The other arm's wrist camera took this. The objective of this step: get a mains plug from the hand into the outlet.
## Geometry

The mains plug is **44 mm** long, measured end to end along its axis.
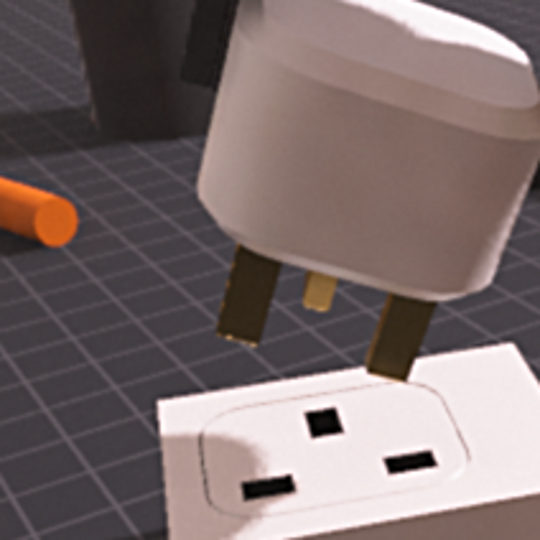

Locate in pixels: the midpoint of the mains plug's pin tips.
(314, 321)
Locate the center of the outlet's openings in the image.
(330, 444)
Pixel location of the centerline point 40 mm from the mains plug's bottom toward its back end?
(393, 66)
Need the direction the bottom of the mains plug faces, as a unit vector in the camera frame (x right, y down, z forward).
[-0.33, 0.74, 0.59]
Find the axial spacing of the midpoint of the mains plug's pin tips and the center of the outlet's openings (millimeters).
20 mm
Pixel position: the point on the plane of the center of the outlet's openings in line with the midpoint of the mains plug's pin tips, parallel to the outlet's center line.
(330, 438)
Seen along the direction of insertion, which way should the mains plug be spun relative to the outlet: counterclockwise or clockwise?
It should be spun counterclockwise.
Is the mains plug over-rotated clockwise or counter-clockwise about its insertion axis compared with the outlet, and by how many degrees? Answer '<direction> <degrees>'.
clockwise 9.1
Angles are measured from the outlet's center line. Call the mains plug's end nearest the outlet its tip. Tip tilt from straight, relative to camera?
7.2° away from the camera.
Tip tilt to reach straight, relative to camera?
7.2° toward the camera.
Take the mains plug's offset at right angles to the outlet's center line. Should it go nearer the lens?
Yes
